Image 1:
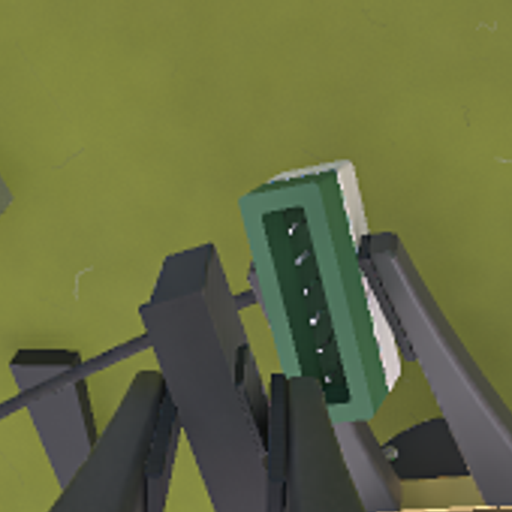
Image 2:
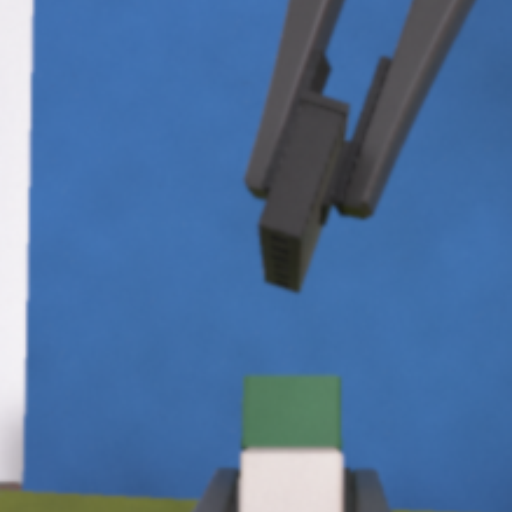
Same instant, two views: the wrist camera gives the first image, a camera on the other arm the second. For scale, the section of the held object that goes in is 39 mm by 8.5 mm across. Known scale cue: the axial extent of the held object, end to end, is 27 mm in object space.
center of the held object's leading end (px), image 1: x=227, y=357
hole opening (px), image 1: x=306, y=309
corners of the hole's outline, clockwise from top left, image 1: x=260, y=213, x=303, y=205, x=352, y=402, x=309, y=407
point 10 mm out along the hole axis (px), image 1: x=289, y=326
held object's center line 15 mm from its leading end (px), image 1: x=222, y=394
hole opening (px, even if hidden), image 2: x=296, y=407
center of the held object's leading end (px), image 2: x=280, y=263
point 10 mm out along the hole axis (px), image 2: x=296, y=357
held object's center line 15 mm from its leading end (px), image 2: x=304, y=196
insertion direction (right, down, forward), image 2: [0.00, 0.97, -0.25]
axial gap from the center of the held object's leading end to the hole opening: 30.3 mm
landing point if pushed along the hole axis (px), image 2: x=277, y=409
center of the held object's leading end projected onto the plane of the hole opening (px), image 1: x=286, y=301
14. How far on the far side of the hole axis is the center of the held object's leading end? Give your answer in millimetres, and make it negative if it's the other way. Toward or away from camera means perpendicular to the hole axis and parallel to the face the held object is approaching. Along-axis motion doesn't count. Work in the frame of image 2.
2.2
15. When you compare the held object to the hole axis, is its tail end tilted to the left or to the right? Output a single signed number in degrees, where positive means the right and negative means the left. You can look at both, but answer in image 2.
18
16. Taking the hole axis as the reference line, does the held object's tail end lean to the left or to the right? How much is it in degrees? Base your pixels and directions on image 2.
right, 18 deg
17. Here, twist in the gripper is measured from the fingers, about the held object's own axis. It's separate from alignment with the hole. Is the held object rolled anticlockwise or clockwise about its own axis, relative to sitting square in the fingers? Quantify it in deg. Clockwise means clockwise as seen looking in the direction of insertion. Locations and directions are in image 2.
anticlockwise, 20 deg
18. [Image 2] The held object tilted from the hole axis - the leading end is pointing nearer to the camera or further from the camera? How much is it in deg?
further, 6 deg
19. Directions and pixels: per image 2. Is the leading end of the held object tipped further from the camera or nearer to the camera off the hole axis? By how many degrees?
further, 6 deg
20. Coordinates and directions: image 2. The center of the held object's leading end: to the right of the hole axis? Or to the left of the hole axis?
left
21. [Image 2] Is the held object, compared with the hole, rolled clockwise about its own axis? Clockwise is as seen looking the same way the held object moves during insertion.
no
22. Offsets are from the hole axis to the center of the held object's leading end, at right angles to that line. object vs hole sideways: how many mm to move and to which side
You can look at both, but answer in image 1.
4.0 mm, right
